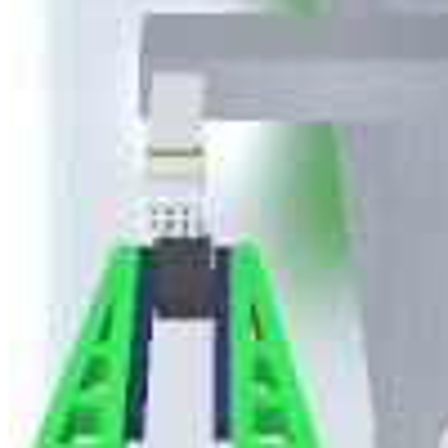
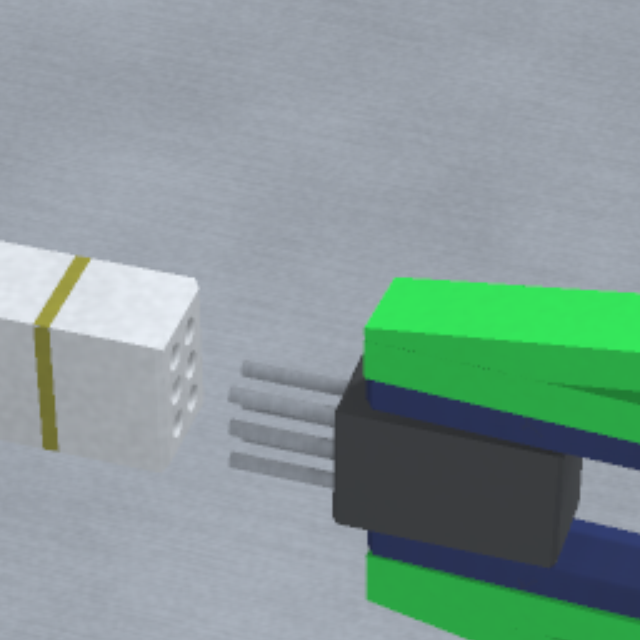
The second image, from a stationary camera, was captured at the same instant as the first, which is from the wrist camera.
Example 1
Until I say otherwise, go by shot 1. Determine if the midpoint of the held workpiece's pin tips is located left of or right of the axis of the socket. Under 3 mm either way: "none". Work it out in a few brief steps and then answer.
Tip at (184, 228), socket at (171, 218)
Gap along the axis ≈ 3.2 mm
Pushed straight in, it lands at (185, 217)
Its miss has a component of 13.8 px right
Scale that way ≈ 6.31 px/mm
Offset = 13.8 / 6.31 = 2.2 mm
Answer: none
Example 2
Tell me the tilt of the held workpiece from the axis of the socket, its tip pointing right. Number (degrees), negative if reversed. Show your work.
Tip at (184, 228)
20 mm back along its center line: (184, 302)
If it were straight, that would be at (180, 305)
The difference has a component of 3.5 px right
At about 6.98 px/mm, that's 3.5 / 6.98 = 0.5 mm
Its tail end leans asin(0.5 / 20) = 1° that way, so its tip points left
Answer: -1
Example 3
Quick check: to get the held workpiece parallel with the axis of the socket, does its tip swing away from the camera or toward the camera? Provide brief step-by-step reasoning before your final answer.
Tip at (184, 228)
20 mm back along its center line: (184, 302)
If it were straight, that would be at (180, 305)
The difference has a component of 3.4 px toward the camera
At about 5.6 px/mm, that's 3.4 / 5.6 = 0.6 mm
Its tail end leans asin(0.6 / 20) = 2° that way, so its tip points away from the camera
Answer: toward
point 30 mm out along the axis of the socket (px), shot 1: (163, 336)
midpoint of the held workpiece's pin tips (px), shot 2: (237, 414)
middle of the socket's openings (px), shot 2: (183, 377)
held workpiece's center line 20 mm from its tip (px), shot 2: (562, 479)
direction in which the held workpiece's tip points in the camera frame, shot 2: [-0.95, -0.21, 0.23]
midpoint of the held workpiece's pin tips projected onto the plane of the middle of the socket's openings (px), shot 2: (186, 403)
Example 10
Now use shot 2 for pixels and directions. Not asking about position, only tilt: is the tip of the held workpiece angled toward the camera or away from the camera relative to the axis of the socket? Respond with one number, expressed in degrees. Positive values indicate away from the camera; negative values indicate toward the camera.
-2
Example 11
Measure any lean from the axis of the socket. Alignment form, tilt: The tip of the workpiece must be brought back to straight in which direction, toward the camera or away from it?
The tip must be brought back 2° away from the camera.
